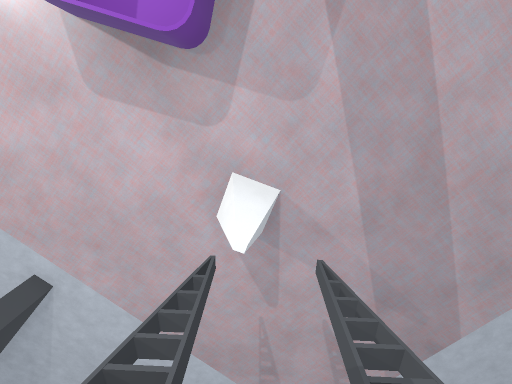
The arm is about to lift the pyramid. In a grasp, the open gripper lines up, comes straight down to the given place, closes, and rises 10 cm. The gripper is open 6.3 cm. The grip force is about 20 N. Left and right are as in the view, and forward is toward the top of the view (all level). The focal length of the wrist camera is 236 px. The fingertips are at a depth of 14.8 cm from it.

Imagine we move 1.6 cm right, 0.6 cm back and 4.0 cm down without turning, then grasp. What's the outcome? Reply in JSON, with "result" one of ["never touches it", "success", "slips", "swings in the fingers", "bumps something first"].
{"result": "bumps something first"}

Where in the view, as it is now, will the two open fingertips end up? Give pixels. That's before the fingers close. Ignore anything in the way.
[245, 238] and [324, 241]

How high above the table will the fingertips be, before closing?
4.7 cm
